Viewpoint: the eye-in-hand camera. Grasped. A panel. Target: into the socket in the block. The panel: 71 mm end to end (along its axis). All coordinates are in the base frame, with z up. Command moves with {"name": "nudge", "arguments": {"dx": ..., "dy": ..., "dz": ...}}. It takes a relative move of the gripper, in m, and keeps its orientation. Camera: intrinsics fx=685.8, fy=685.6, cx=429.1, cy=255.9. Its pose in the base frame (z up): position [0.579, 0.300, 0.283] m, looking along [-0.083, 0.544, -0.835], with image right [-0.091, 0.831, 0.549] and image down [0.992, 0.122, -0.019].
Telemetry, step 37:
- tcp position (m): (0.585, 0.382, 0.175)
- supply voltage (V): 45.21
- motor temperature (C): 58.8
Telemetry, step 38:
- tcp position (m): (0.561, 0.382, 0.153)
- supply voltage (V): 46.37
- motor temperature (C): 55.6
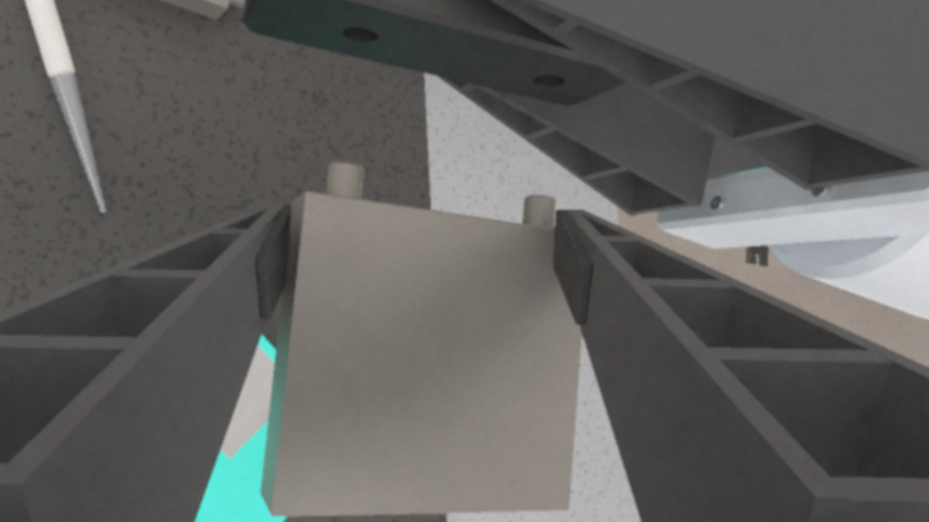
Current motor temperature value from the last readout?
55.6 C
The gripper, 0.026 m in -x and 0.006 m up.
{"name": "nudge", "arguments": {"dx": -0.026, "dy": 0.000, "dz": 0.006}}
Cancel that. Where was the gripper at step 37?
(0.585, 0.382, 0.175)
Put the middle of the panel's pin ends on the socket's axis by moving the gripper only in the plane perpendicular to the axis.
{"name": "nudge", "arguments": {"dx": 0.000, "dy": 0.000, "dz": 0.000}}
